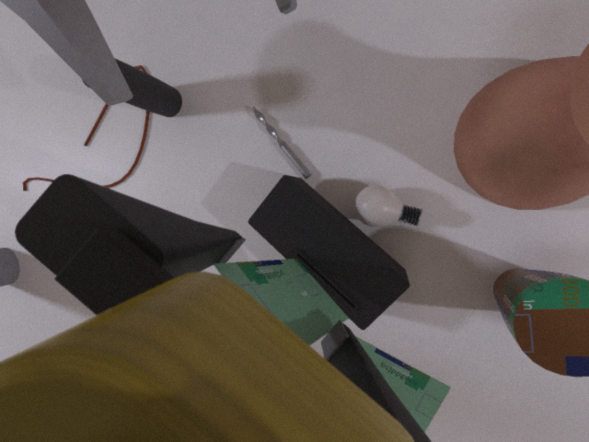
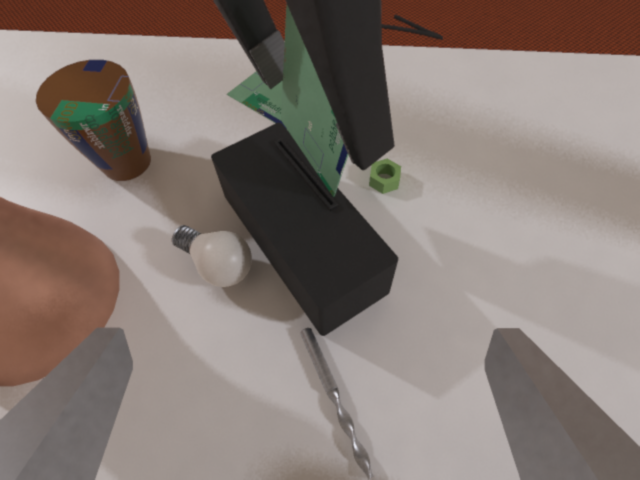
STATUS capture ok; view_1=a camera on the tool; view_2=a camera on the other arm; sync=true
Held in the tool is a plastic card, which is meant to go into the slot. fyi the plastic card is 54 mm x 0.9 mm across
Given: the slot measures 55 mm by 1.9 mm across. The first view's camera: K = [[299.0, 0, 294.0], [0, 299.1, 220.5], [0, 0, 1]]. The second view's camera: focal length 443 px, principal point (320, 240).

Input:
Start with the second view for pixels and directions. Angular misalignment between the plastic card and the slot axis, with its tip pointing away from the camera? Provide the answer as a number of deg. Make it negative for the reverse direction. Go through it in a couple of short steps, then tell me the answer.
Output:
If it were straight, the plastic card would be seen about 42° from end-on
It's seen about 30° from end-on
Its tail end leans 42 - 30 = 12° towards the camera, so its tip points away from the camera
So: 12
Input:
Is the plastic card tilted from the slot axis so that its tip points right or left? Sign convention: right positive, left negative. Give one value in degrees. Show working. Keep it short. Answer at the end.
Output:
Tip at (307, 157)
50 mm back along its center line: (316, 99)
If it were straight, that would be at (301, 81)
The difference has a component of 13.5 px right
At about 2.26 px/mm, that's 13.5 / 2.26 = 6.0 mm
Its tail end leans asin(6.0 / 50) = 7° that way, so its tip points left
So: -7
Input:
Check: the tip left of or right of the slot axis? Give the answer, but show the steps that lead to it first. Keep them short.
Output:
Tip at (307, 157), slot at (304, 171)
Gap along the axis ≈ 9.0 mm
Pushed straight in, it lands at (307, 168)
Its miss has a component of 3.5 px right
Scale that way ≈ 1.79 px/mm
Offset = 3.5 / 1.79 = 2.0 mm
So: Right
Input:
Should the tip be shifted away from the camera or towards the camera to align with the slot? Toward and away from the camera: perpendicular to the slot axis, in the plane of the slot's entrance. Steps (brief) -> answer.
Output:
The second view: tip at (307, 157), slot at (304, 171)
The first view: tip at (321, 287), slot at (325, 280)
Let g be the gap along the axis, d the offset away from the second view's camera, and s the offset to the right in the second view
s ≈ 2.0 mm
In the second view it looks 7.4 mm out along the axis: 0.64 g + 0.77 d = 7.4
In the first view it looks 0.4 mm across the axis (right is positive): 0.8 d - 0.6 s = 0.4
Solving: g = 9.2 mm, d = 2.0 mm
So: Towards
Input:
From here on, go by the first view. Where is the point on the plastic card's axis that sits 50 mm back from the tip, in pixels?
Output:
(286, 297)
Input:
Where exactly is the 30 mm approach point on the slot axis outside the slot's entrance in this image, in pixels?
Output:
(316, 293)
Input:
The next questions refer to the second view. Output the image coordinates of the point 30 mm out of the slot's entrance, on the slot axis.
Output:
(301, 132)
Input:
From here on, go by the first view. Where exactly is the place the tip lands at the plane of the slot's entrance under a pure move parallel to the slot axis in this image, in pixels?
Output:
(323, 283)
